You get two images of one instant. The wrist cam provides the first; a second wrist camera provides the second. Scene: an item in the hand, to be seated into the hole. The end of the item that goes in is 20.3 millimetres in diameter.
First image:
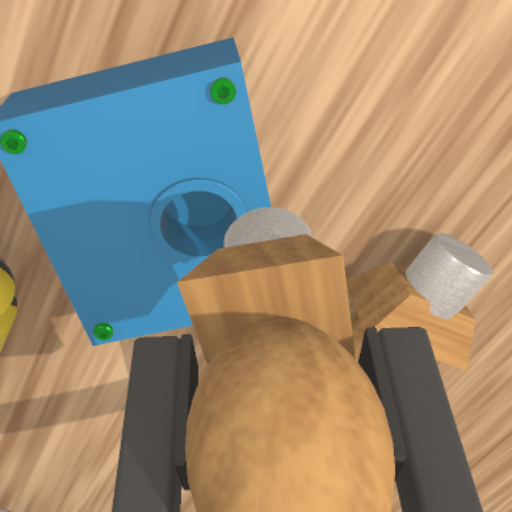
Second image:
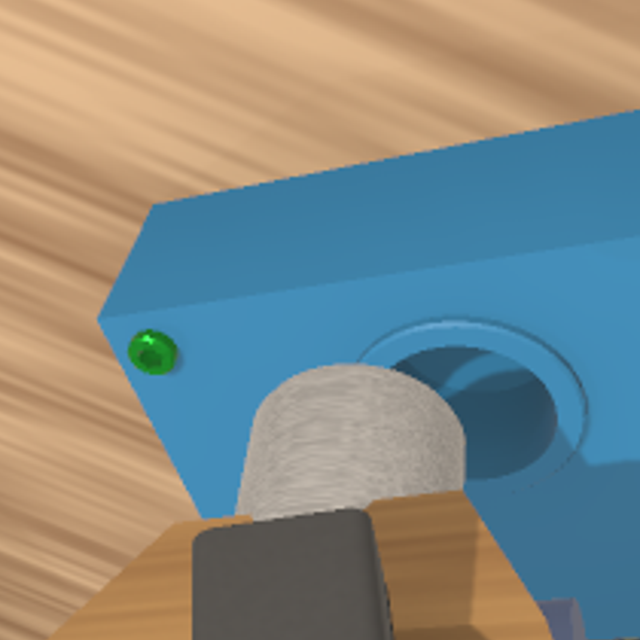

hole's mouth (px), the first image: [198, 224]
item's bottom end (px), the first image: [267, 241]
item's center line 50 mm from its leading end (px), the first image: [286, 442]
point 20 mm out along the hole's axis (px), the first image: [200, 269]
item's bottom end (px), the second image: [358, 435]
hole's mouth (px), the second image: [462, 416]
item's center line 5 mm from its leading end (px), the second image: [353, 475]
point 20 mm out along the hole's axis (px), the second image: [441, 548]
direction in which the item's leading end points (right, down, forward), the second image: [0.17, -0.73, 0.66]
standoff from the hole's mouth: 2.0 cm
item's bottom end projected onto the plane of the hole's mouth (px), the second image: [389, 304]
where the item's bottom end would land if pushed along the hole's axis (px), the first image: [258, 198]
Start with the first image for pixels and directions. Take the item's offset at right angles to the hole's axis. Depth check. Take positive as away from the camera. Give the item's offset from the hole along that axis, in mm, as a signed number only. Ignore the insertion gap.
-6
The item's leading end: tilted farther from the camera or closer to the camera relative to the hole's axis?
closer
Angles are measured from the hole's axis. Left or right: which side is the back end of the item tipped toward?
Left
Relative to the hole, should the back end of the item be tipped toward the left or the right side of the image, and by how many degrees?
Toward the right side, 4.2 degrees
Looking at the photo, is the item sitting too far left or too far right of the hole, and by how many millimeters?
Too far right, 16 mm
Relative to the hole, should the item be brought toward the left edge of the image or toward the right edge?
It should be brought toward the left edge.
